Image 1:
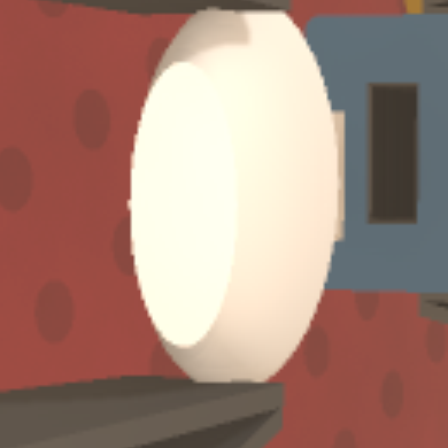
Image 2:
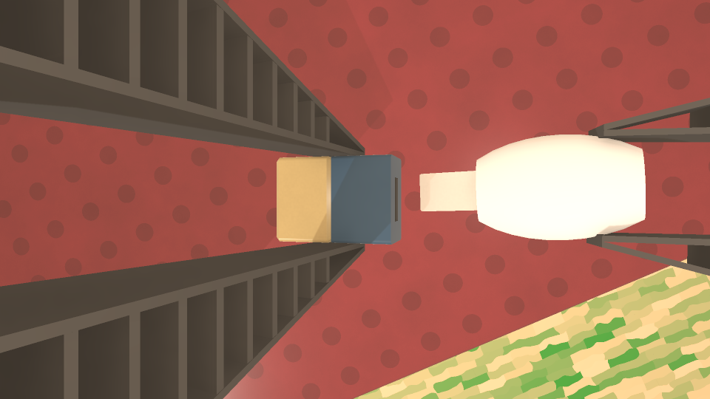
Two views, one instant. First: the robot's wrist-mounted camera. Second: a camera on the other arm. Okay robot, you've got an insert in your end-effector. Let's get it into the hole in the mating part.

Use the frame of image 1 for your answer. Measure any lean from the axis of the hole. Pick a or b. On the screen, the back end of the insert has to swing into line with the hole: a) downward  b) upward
b
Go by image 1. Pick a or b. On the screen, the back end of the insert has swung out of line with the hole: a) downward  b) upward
a
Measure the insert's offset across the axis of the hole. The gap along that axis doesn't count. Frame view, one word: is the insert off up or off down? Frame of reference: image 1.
down
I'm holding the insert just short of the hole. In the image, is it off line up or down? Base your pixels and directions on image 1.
down
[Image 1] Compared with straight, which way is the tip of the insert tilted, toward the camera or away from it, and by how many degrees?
Away from the camera, 10°
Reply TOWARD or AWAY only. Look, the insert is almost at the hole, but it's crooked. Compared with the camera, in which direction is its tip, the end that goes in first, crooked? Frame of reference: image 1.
AWAY
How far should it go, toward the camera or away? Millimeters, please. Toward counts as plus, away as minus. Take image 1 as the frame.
+4.0 mm
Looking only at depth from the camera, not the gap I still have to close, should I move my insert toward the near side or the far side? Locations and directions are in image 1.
Toward the near side.
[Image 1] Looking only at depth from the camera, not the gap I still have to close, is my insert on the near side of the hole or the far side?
It's on the far side.
